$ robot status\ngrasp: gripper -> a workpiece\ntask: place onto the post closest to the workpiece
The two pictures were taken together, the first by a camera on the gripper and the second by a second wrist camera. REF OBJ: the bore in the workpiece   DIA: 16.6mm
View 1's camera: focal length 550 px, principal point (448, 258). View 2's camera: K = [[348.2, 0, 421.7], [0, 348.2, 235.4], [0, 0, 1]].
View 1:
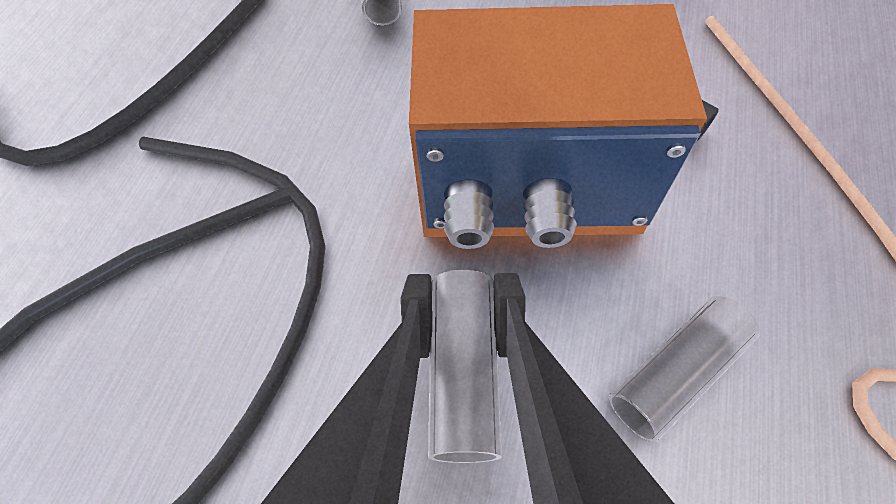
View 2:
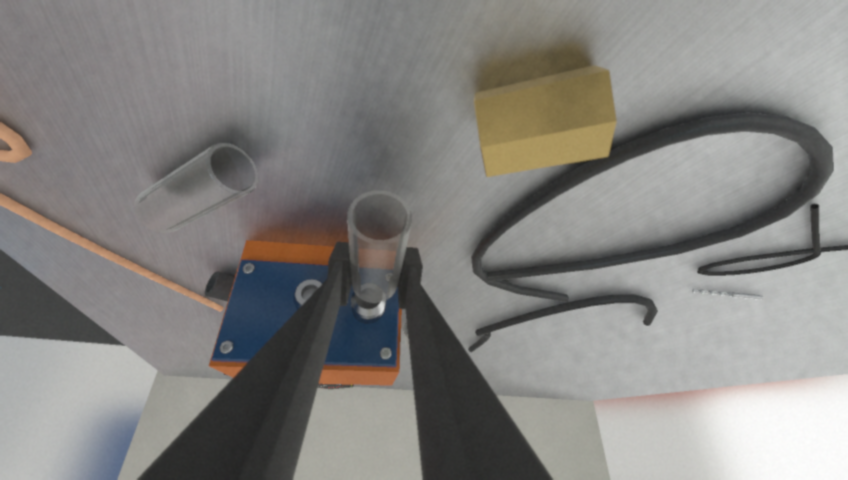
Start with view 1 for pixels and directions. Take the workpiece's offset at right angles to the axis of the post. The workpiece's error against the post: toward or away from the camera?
Away
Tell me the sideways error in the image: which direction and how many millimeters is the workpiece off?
Left, 2.3 mm
